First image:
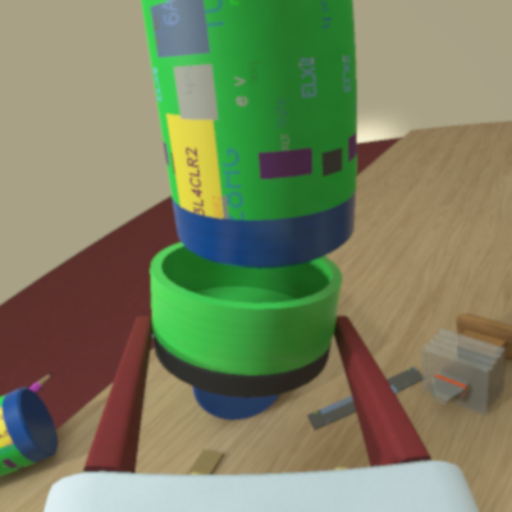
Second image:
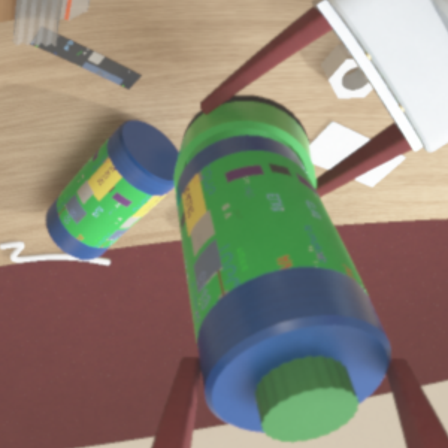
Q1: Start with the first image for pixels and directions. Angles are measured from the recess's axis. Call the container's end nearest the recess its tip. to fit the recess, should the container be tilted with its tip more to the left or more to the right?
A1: left
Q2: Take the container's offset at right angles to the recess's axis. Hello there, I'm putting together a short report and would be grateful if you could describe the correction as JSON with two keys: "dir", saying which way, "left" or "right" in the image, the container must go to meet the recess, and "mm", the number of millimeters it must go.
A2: {"dir": "left", "mm": 6}
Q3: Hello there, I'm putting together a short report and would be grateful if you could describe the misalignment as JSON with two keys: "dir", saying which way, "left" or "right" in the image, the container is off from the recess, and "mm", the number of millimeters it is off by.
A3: {"dir": "right", "mm": 6}
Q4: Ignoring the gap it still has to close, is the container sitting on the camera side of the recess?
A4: Yes
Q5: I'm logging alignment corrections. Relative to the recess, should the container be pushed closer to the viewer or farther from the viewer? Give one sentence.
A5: It should be pushed farther from the viewer.
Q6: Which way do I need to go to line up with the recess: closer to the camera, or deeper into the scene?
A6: Deeper into the scene.
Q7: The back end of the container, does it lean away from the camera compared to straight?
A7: No
